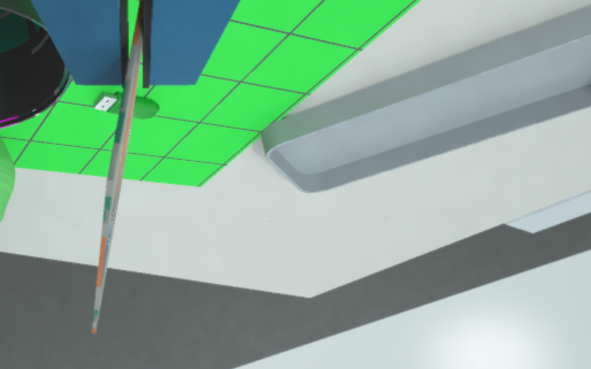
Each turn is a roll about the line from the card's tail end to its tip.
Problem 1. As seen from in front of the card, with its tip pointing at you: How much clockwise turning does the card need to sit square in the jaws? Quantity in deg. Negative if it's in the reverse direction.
8
